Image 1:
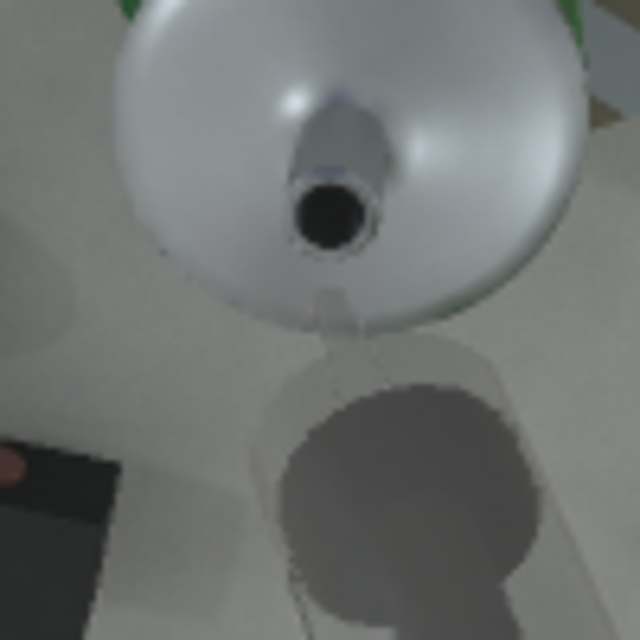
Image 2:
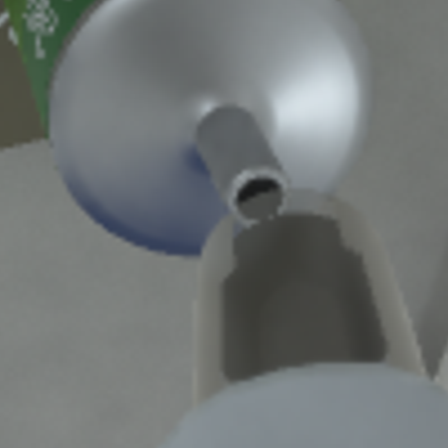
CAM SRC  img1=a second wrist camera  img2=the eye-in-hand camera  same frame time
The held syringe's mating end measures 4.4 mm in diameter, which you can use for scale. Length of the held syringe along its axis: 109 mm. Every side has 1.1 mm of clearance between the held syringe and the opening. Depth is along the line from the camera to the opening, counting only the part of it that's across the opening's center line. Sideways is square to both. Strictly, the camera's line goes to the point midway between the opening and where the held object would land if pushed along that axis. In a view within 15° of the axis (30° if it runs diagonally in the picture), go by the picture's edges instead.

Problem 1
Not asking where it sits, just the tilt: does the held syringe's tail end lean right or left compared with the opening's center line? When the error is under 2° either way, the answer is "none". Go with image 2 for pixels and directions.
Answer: left

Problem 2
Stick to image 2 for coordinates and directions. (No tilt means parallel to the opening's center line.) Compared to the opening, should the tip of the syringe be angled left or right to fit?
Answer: Left.

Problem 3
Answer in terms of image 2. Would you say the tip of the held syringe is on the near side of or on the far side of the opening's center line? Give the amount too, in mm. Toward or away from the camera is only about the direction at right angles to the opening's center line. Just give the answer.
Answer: 2.9 mm to the near side

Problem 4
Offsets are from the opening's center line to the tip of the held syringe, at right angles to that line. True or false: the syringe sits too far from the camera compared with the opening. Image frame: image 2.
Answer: False

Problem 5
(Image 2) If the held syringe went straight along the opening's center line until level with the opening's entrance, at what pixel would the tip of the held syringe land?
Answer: (259,177)

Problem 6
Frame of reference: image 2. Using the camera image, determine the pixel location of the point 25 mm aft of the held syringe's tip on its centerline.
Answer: (296,300)

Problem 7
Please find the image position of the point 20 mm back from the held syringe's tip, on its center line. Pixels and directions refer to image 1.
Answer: (384,444)

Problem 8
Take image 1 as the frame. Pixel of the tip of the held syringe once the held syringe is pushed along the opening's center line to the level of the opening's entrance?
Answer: (339,246)

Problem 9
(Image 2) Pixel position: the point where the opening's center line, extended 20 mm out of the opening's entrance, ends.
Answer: (302,284)

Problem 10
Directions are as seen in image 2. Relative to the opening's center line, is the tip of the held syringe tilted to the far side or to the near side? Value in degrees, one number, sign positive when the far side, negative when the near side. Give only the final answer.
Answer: 19

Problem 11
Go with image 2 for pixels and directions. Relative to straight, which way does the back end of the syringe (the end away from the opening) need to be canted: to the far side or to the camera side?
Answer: Far side

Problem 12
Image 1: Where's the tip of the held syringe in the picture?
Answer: (329,303)

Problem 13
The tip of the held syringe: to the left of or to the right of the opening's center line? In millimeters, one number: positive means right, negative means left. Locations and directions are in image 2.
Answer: 1.3

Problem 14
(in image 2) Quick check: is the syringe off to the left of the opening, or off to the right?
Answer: It's off to the right.

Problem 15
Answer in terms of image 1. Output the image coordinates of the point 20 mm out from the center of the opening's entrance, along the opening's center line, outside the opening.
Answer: (311,311)

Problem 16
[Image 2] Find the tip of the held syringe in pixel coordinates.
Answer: (285,227)

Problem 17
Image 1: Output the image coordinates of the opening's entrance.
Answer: (329,216)

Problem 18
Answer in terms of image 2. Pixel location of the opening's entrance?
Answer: (259,198)

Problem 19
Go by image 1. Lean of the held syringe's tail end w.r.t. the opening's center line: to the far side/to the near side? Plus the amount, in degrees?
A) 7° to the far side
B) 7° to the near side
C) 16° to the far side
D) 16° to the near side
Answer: A

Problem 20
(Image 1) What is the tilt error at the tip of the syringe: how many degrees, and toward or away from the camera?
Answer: 7° toward the camera
